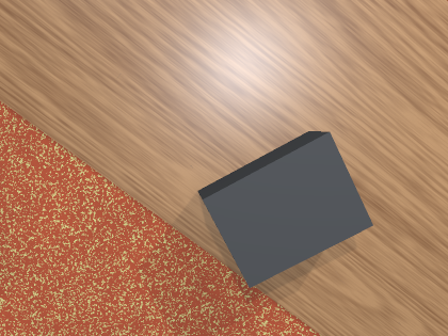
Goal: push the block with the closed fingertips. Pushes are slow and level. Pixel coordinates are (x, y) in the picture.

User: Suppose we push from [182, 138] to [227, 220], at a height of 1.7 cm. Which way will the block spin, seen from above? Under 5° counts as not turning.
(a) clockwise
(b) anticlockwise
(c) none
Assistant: b
